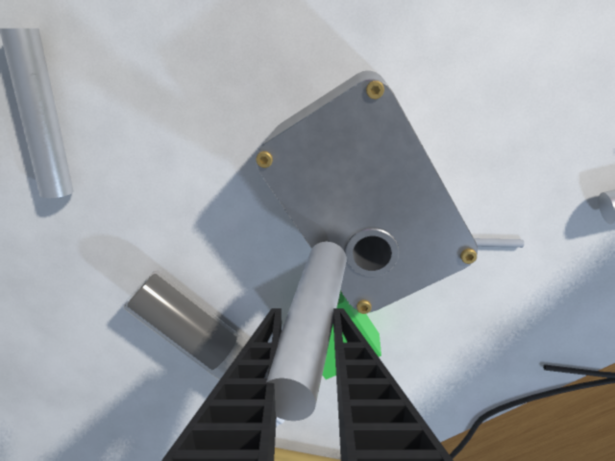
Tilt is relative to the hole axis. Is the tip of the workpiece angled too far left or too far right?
Too far right
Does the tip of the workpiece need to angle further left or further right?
Further left
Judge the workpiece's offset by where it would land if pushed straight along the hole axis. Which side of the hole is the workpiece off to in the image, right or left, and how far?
Left, 19.5 mm
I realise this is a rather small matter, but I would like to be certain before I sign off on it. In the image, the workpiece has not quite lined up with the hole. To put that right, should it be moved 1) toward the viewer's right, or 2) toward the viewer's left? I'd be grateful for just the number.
1
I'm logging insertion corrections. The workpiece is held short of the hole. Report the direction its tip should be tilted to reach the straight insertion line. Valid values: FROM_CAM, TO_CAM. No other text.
FROM_CAM
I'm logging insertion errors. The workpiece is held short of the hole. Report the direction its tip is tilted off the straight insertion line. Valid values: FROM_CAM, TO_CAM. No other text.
TO_CAM
